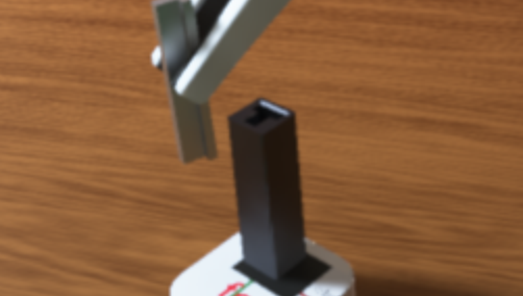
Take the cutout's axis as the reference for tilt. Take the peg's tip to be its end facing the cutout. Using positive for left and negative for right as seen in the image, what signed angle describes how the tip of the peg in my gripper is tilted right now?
-3°

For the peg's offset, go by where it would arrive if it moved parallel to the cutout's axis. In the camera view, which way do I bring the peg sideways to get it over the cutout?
To the right

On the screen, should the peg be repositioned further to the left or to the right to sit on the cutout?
It should be repositioned further to the right.

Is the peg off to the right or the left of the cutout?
It's off to the left.

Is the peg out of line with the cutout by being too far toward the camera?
Yes

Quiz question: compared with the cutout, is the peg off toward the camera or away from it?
Toward it

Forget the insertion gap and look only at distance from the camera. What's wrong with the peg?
Too close to the camera.
